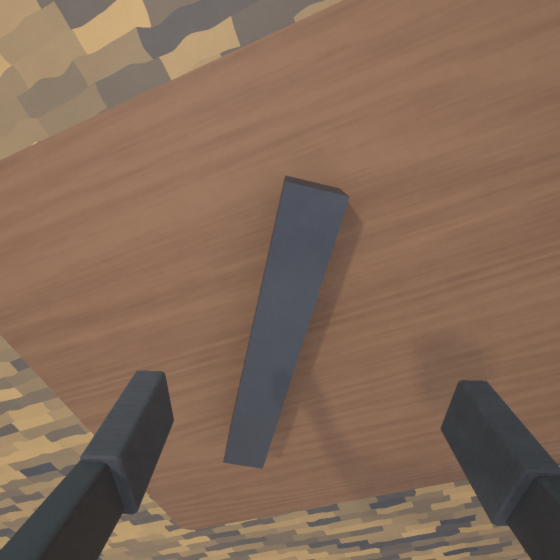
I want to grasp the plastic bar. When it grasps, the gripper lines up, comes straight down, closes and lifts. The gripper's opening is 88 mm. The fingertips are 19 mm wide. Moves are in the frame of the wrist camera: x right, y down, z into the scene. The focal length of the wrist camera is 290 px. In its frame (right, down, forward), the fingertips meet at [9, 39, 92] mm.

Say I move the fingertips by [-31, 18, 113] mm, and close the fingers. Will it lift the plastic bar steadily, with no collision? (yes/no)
yes

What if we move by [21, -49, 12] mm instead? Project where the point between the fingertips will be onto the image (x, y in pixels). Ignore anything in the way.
[364, 251]

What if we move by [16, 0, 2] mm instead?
[358, 399]
